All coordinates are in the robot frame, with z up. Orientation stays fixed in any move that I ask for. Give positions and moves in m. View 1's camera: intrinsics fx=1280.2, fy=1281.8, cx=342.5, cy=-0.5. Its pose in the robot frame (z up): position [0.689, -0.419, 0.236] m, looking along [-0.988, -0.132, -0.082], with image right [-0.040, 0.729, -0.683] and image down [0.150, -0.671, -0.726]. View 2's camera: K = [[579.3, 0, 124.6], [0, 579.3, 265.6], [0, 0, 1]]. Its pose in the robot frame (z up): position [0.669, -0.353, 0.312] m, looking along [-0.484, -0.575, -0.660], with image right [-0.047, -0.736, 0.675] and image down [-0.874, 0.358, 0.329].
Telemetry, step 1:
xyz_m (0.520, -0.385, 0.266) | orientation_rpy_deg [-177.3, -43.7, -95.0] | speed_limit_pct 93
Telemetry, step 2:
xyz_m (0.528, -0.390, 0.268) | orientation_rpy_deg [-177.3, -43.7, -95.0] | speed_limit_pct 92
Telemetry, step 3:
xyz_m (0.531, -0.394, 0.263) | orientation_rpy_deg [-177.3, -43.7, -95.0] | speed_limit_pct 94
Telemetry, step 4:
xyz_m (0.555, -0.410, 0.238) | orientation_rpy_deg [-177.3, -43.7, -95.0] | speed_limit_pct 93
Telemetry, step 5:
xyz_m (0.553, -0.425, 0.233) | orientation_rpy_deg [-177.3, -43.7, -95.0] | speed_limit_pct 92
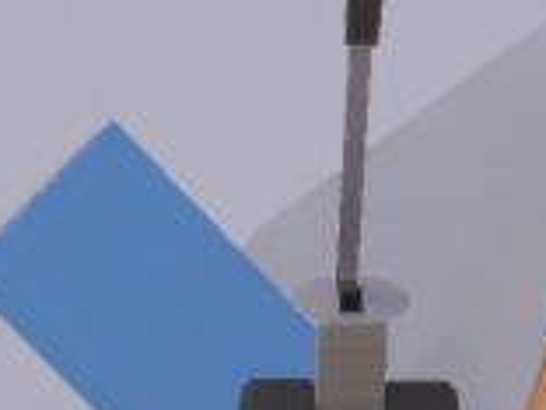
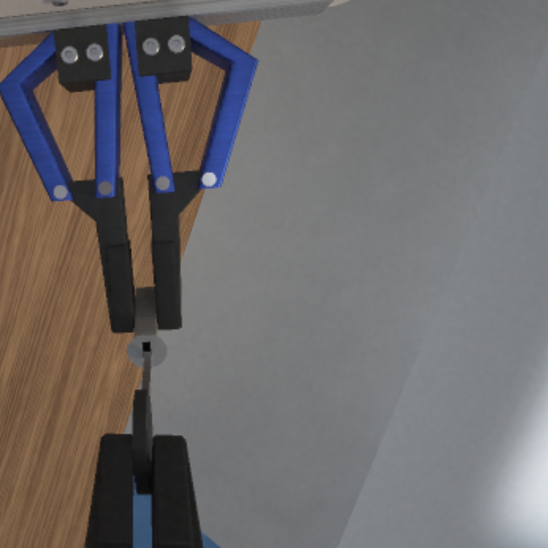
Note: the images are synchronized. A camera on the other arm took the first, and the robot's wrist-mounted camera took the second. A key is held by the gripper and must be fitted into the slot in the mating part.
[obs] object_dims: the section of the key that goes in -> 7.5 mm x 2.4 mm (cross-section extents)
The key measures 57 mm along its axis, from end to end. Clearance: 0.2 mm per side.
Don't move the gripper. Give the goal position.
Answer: (0.553, -0.425, 0.233)

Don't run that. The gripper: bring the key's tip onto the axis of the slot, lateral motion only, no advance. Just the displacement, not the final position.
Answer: (0.002, 0.000, -0.001)

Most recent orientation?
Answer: [-177.3, -43.7, -95.0]
